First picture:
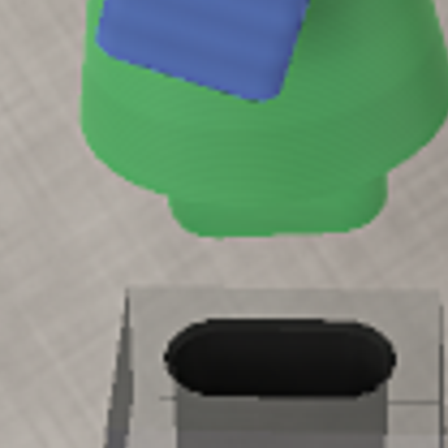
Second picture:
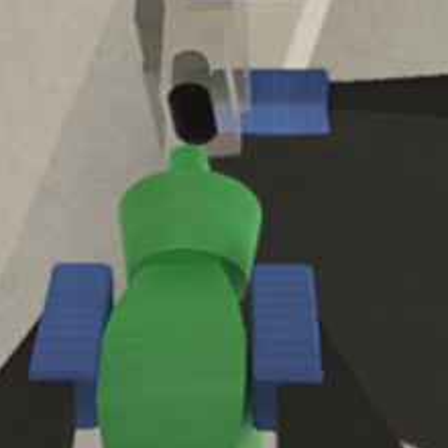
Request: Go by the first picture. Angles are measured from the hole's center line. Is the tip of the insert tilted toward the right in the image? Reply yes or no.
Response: yes

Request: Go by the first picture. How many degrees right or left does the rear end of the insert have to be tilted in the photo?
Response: 4° right.

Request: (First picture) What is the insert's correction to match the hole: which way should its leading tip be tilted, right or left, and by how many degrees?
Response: Left, 4 degrees

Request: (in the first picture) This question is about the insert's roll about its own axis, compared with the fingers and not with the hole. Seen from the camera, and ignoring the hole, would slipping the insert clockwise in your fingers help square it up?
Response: Yes

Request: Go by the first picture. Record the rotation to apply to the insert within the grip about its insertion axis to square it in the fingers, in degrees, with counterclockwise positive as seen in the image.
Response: -8°

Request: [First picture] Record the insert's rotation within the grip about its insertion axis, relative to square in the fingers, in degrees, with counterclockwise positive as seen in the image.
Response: +8°
